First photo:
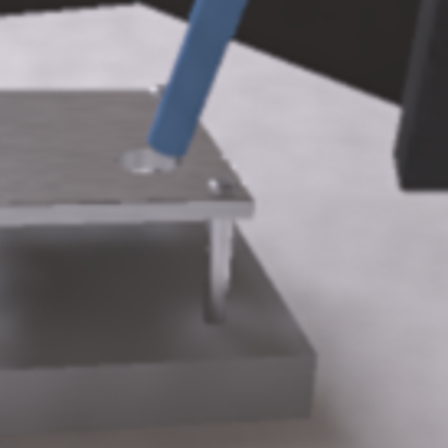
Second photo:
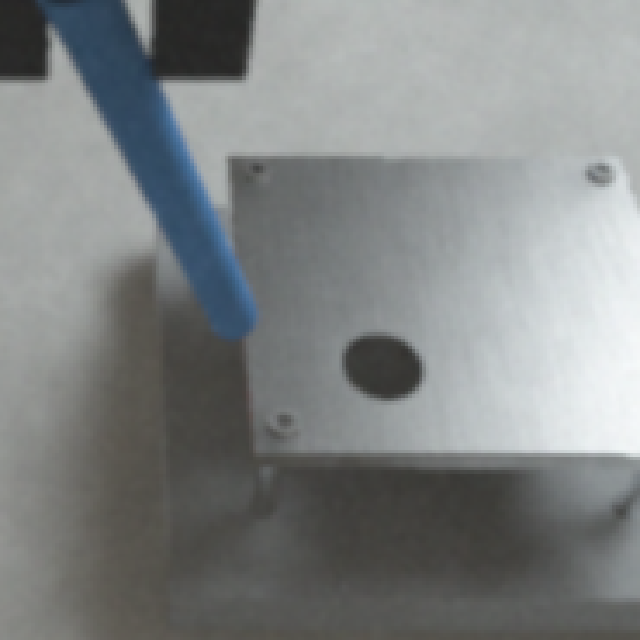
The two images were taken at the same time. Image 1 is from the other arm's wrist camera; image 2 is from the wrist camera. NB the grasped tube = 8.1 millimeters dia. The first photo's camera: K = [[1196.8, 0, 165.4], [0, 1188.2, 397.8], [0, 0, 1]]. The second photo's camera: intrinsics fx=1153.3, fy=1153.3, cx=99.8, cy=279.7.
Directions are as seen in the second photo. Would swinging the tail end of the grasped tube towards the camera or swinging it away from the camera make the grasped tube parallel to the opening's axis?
away

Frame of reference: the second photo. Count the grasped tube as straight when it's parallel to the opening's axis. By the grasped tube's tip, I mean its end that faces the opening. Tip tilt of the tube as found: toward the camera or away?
As found, the tip is tilted 17° away from the camera.

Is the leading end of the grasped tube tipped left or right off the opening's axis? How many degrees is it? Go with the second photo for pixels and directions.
right, 12°

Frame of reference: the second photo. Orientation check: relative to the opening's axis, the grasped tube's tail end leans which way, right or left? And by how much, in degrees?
left, 12°
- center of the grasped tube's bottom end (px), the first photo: [167, 145]
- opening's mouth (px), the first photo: [148, 160]
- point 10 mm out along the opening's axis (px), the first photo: [149, 115]
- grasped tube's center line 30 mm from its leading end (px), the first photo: [219, 5]
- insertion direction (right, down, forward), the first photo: [-0.05, 0.86, 0.50]
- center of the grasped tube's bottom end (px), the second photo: [234, 317]
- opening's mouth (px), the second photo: [382, 366]
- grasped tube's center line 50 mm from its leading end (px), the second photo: [165, 174]
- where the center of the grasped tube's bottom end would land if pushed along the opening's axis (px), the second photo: [227, 358]
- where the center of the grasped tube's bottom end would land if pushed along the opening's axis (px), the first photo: [164, 206]
